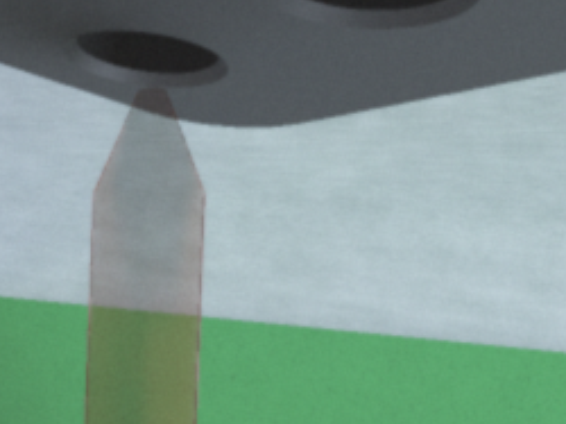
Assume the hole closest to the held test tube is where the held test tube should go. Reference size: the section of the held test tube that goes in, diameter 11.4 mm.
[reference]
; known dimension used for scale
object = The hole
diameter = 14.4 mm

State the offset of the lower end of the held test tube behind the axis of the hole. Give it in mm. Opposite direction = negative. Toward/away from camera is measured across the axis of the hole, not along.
0.3
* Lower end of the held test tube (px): (152, 91)
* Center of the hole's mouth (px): (145, 60)
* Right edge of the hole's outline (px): (216, 70)
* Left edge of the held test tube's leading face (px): (138, 91)
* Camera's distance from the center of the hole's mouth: 12.0 cm
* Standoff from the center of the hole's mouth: 2.8 mm
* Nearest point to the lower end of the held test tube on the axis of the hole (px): (140, 88)
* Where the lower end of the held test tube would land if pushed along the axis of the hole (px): (157, 63)
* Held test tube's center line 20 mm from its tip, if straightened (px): (118, 289)
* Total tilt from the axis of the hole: 8°
